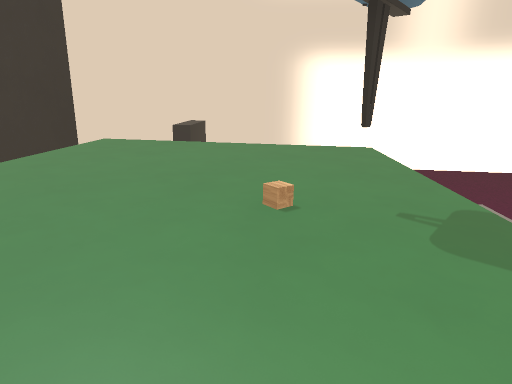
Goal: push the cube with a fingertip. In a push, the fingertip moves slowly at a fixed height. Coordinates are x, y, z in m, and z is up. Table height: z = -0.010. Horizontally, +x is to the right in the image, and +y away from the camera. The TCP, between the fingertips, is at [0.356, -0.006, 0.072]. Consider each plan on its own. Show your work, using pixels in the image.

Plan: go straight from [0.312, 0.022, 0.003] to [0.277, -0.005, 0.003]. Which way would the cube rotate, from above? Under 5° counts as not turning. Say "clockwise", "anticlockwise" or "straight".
Center of mass: [278, 194]
Path: [312, 185] to [284, 191]
The line of the push goes through the center of mass.
That leaves almost no lever to turn it.
Answer: straight

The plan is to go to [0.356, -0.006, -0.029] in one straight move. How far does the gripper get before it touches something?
Path of the gripper's tip: [365, 127] to [355, 222]
Height above the table: 0.082 m to -0.019 m
After 0.083 m, a finger hits the table at [357, 206].
Answer: About 0.083 m

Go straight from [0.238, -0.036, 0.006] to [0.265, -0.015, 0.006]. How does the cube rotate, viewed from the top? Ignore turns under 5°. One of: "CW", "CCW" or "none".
Center of mass: [278, 194]
Path: [245, 196] to [272, 191]
The line of the push goes through the center of mass.
That leaves almost no lever to turn it.
Answer: none

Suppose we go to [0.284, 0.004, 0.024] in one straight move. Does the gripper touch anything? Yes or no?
Path of the gripper's tip: [365, 127] to [290, 170]
Height above the table: 0.082 m to 0.034 m
Nothing is in the way.
Answer: No

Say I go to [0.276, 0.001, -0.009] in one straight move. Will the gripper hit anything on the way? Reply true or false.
Path of the gripper's tip: [365, 127] to [281, 201]
Height above the table: 0.082 m to 0.001 m
After 0.098 m, a finger hits the cube at [287, 183].
Answer: true
